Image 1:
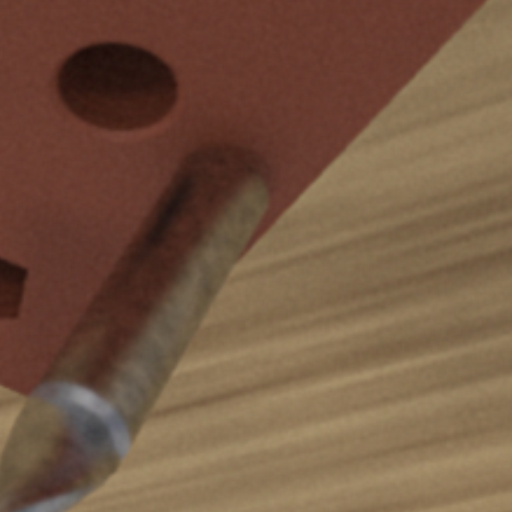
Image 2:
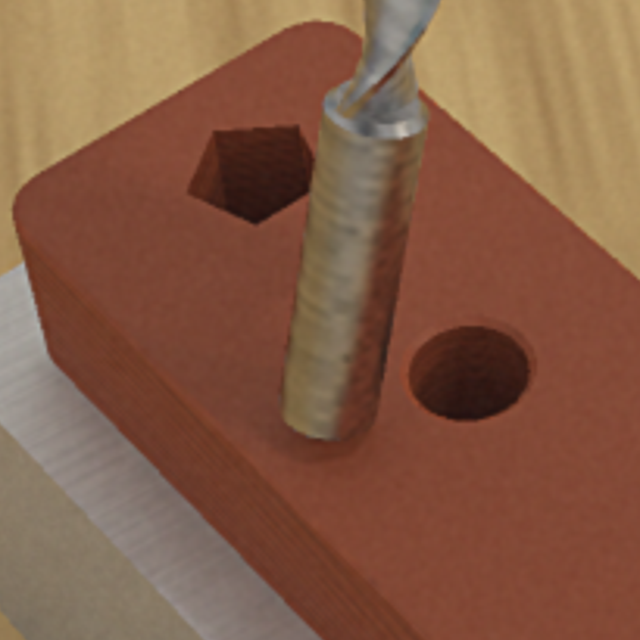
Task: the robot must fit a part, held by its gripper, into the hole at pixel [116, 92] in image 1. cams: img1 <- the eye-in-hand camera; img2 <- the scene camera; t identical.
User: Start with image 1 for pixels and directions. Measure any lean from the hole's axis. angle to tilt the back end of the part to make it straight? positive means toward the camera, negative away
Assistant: -5°
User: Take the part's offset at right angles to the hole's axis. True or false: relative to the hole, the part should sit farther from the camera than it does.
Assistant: False
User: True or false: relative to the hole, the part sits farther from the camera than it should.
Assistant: True
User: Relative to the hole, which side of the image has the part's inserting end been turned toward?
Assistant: Right
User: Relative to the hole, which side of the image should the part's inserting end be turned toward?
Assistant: Left
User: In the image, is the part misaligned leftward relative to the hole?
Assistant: No
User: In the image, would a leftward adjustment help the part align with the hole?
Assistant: Yes
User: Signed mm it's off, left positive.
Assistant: -10.1 mm
